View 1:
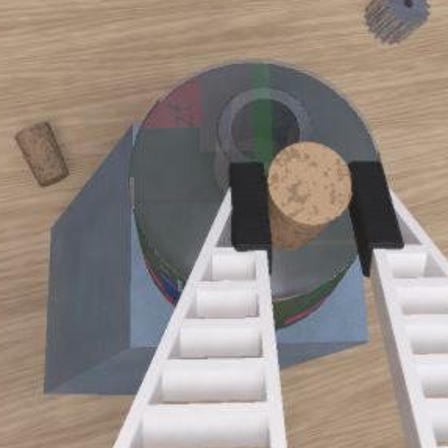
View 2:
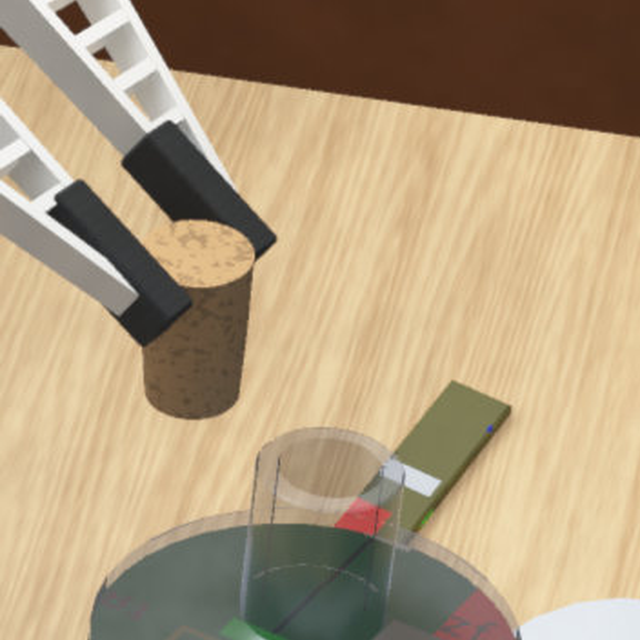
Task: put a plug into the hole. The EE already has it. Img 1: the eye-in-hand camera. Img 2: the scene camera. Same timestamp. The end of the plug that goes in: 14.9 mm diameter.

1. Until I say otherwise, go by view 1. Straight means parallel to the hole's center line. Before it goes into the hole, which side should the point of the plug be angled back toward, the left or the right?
It should be angled back toward the right.
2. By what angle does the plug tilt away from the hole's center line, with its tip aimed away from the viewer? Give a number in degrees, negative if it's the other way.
-2
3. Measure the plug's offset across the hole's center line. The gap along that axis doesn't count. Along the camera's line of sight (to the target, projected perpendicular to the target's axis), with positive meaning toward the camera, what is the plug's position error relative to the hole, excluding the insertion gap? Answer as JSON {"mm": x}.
{"mm": 20.3}
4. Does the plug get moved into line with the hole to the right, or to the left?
left
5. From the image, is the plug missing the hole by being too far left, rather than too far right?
No
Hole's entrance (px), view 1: [265, 130]
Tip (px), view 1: [284, 219]
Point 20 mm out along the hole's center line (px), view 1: [272, 94]
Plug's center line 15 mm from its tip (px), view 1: [299, 197]
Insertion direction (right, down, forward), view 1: [-0.05, 0.39, 0.92]
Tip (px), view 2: [192, 390]
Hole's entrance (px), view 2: [330, 467]
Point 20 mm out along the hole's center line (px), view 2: [345, 351]
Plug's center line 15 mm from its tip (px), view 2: [194, 307]
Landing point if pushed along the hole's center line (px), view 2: [188, 423]
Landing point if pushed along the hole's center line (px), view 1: [282, 226]
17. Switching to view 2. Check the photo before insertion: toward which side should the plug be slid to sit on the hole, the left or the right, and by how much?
The right, 20.7 mm
